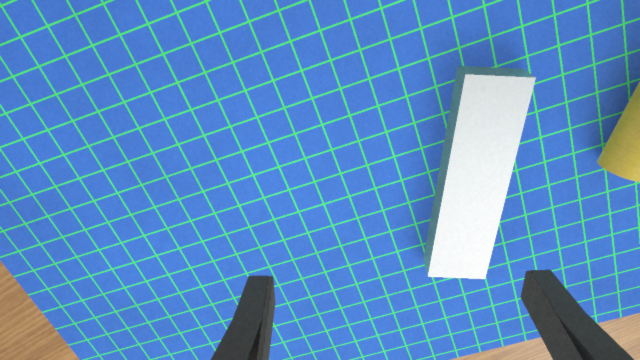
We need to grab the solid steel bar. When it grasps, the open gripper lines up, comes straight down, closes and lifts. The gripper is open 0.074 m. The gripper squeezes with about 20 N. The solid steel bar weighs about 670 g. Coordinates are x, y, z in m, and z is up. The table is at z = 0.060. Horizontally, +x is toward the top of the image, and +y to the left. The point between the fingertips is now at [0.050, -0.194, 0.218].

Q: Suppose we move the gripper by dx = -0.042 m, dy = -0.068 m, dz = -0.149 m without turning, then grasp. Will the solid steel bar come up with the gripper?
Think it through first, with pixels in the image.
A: Open fingertips: [411, 181] and [535, 179]
Their height above the table: 0.009 m
Way in: clear.
The fingers overlap it by 0.009 m from their tips.
Width at the pads: 0.037 m
Once gripped, the pads press on it about 5° from head-on.
Weight: about 670 g
Center of mass: [472, 180], 0.001 m horizontally from the middle of where it's gripped
The pads can hold that.
Answer: Yes.
